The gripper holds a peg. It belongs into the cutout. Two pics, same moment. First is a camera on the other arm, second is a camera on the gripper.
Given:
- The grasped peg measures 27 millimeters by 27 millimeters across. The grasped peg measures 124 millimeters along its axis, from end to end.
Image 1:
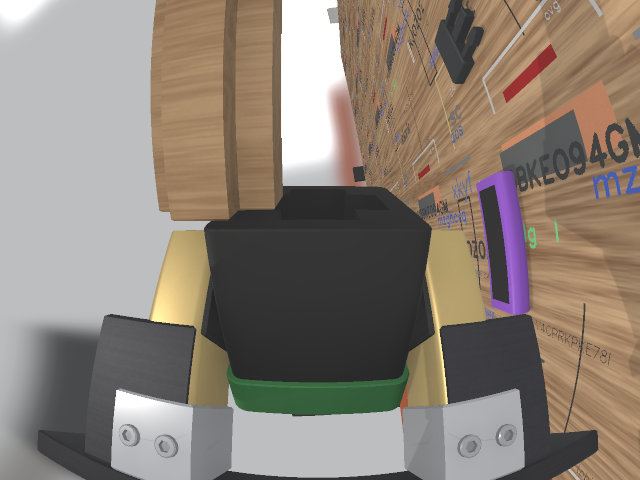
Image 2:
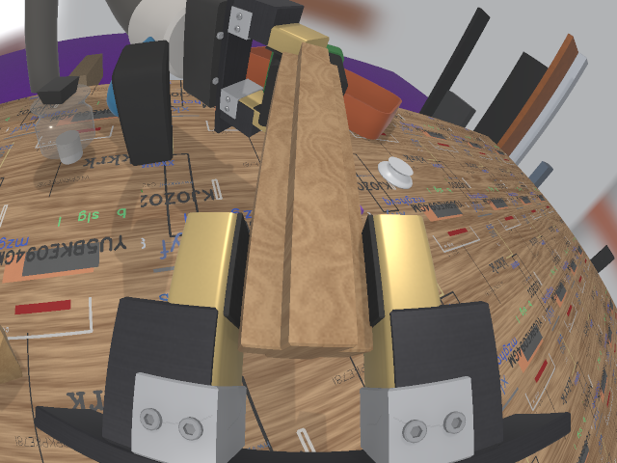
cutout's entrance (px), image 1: (317, 201)
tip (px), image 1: (222, 204)
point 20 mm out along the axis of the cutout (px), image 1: (317, 113)
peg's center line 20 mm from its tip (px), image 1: (217, 117)
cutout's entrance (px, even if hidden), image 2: (300, 104)
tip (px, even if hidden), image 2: (306, 68)
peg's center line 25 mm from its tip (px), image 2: (306, 92)
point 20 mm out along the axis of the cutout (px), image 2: (299, 125)
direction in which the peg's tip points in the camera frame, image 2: [0.01, -0.85, 0.53]
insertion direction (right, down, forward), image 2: [0.01, -0.85, 0.53]
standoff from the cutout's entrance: 0.2 mm
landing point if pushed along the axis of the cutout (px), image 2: (306, 68)
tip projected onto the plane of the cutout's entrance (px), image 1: (222, 204)
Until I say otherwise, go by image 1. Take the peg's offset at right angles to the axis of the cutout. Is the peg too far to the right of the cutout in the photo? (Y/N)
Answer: N
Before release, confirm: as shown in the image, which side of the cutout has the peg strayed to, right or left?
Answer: Left
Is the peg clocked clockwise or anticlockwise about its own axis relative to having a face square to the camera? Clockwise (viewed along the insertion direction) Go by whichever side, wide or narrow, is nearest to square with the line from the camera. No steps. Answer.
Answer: clockwise
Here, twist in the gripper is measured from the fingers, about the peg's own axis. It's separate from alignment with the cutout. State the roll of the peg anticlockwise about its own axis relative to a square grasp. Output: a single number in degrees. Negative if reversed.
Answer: -16
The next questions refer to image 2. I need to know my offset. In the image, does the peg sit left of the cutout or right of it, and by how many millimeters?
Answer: Right of it, 2.6 mm
